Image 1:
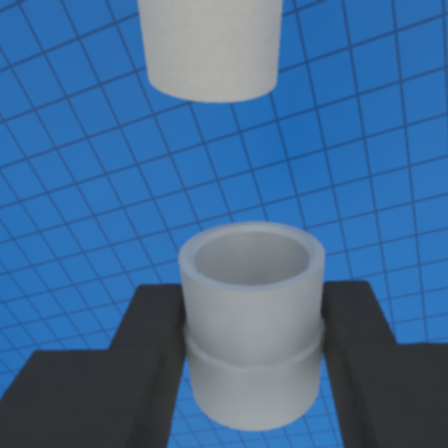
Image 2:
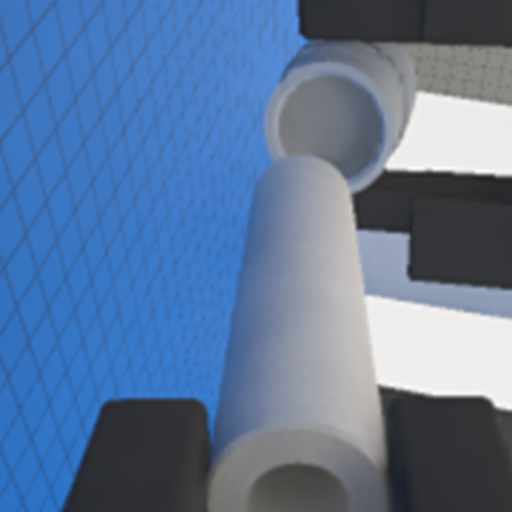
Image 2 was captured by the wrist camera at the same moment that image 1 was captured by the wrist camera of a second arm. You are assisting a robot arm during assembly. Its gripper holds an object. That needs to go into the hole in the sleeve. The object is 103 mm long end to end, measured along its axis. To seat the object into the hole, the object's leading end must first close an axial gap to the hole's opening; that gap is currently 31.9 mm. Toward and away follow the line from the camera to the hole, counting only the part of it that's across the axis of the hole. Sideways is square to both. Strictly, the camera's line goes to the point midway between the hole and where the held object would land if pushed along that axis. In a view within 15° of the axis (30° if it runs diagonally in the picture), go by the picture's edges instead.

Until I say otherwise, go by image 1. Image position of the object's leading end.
[213, 76]

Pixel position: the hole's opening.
[251, 251]

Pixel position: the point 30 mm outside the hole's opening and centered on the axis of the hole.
[247, 89]

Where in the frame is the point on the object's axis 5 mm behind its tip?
[212, 41]

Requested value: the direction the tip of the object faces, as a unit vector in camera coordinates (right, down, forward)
[-0.06, 0.67, 0.74]

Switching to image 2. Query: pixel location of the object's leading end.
[301, 205]

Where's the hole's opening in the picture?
[328, 132]

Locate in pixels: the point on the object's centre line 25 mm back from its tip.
[301, 248]

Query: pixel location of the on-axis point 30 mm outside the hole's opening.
[302, 176]

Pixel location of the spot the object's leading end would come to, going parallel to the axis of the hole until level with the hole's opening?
[328, 155]

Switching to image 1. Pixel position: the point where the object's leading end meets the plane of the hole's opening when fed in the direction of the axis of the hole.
[226, 252]

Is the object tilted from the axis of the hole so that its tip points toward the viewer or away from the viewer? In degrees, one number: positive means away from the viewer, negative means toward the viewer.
+12

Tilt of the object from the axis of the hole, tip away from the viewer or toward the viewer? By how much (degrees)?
12° away

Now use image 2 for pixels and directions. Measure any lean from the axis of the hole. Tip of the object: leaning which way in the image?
Left

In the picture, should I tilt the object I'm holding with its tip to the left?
No
